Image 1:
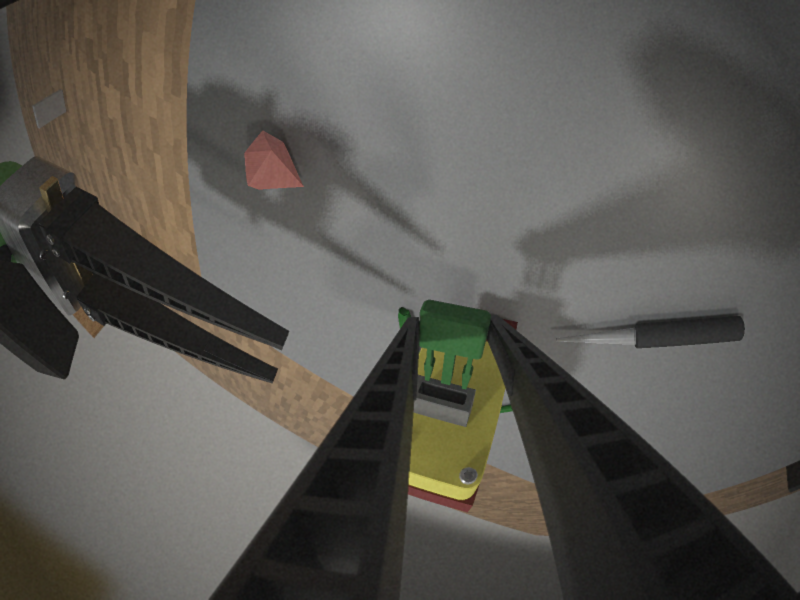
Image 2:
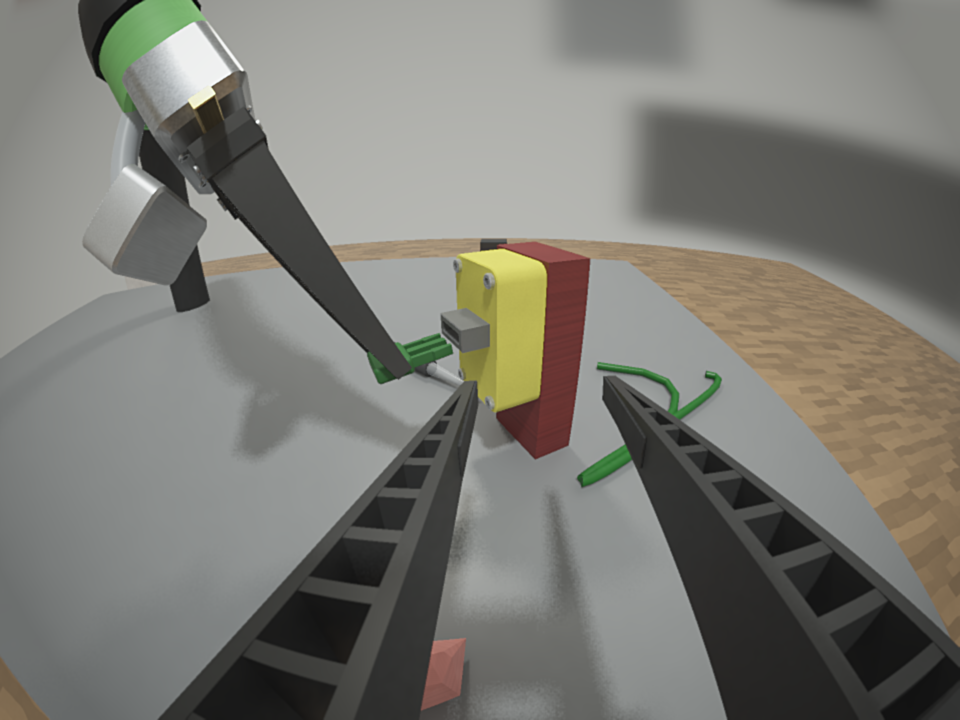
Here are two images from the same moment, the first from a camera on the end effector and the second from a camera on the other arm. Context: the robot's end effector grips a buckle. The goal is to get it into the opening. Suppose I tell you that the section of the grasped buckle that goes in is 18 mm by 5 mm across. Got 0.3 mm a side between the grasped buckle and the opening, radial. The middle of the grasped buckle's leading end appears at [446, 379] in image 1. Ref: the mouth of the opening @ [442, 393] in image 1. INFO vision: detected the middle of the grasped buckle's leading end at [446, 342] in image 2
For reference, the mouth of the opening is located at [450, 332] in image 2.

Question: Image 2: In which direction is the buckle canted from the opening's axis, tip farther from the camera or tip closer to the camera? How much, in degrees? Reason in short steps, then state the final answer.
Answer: If it were straight, the buckle would be seen about 71° from end-on
It's seen about 76° from end-on
Its back end leans 76 - 71 = 5° farther from the camera, so its tip points closer to the camera
Final answer: 5° closer

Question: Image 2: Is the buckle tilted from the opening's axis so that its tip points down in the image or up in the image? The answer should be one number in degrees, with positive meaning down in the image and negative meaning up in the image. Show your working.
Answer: Tip at [446, 342]
30 mm back along its center line: [383, 364]
If it were straight, that would be at [382, 357]
The difference has a component of 6.9 px down in the image
At about 2.3 px/mm, that's 6.9 / 2.3 = 3.0 mm
Its back end leans asin(3.0 / 30) = 6° that way, so its tip points up in the image
Final answer: -6

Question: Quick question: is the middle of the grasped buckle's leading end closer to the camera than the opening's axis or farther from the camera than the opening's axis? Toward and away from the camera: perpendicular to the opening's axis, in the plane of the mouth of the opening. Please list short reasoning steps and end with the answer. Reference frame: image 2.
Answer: Image 2: tip at [446, 342], opening at [450, 332]
Image 1: tip at [446, 379], opening at [442, 393]
Let g be the gap along the axis, d the offset away from image 2's camera, and s the offset downward in image 2
s ≈ 4.3 mm
In image 2 it looks 2.9 mm out along the axis: 0.94 g + 0.34 d = 2.9
In image 1 it looks 1.4 mm across the axis (right is positive): 0.98 d - 0.18 s = 1.4
Solving: g = 2.3 mm, d = 2.2 mm
Final answer: farther

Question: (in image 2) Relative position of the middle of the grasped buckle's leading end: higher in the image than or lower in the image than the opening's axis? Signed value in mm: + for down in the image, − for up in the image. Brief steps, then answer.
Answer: Tip at [446, 342], opening at [450, 332]
Gap along the axis ≈ 2.3 mm
Pushed straight in, it lands at [450, 341]
Its miss has a component of 9.4 px down in the image
Scale that way ≈ 2.2 px/mm
Offset = 9.4 / 2.2 = 4.3 mm
Final answer: 4.3

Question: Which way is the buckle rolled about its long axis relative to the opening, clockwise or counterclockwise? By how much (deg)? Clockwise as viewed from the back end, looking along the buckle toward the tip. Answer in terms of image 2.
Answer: 3° counterclockwise

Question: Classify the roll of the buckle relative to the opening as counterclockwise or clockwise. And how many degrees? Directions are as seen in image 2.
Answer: 3° counterclockwise

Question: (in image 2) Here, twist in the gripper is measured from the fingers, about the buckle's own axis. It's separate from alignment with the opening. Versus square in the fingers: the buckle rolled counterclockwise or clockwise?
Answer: clockwise

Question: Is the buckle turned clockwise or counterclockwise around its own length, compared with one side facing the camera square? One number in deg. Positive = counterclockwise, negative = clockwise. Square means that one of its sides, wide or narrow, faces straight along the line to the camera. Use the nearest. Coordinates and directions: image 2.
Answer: -25

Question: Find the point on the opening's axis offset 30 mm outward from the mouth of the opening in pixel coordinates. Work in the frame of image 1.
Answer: [444, 347]

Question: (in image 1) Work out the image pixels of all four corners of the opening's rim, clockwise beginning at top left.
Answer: [422, 381], [467, 393], [464, 405], [417, 392]

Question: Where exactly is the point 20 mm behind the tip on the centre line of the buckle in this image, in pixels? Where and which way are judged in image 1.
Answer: [451, 344]

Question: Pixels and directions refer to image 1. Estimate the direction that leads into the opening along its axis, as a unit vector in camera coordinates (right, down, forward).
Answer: [0.09, 0.70, 0.71]

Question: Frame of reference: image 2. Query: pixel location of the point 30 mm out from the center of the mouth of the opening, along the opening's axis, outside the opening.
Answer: [386, 346]

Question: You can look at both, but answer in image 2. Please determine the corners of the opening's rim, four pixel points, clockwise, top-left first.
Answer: [442, 319], [458, 334], [459, 345], [443, 330]

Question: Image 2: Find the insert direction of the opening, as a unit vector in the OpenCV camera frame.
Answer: [0.89, -0.23, 0.40]

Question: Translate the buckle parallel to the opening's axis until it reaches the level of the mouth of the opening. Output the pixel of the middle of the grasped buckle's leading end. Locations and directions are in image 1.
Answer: [446, 382]

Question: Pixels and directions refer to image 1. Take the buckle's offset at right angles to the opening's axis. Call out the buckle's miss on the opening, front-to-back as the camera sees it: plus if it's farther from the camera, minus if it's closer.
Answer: +4.6 mm

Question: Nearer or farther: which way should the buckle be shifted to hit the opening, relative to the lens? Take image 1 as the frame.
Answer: Nearer
